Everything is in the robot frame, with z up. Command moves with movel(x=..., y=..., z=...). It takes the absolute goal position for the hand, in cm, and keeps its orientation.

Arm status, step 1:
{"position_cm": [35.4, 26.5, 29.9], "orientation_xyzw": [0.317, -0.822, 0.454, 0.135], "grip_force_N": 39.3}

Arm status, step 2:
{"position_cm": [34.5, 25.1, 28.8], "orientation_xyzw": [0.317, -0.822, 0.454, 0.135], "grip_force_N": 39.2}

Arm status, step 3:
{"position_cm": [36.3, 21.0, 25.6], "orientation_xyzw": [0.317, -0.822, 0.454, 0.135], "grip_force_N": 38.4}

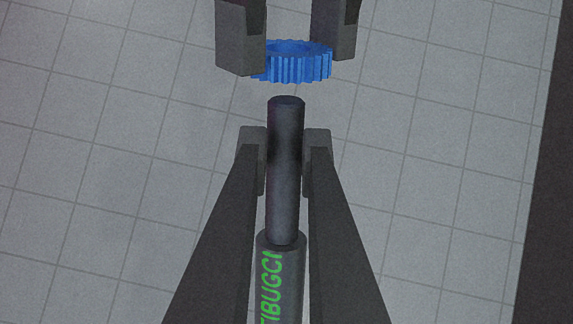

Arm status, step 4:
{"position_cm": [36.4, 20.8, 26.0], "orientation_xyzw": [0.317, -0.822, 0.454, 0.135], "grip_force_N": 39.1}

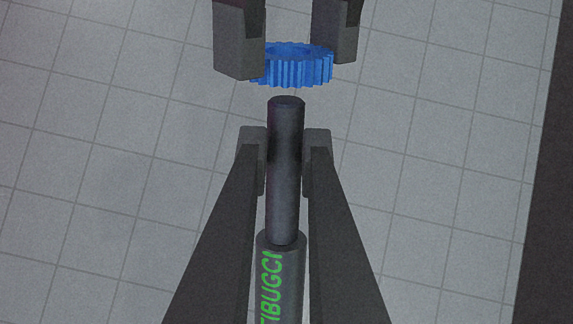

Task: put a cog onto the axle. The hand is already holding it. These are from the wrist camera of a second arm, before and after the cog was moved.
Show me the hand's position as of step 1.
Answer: [35.4, 26.5, 29.9]
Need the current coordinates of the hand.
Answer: [36.4, 20.8, 26.0]
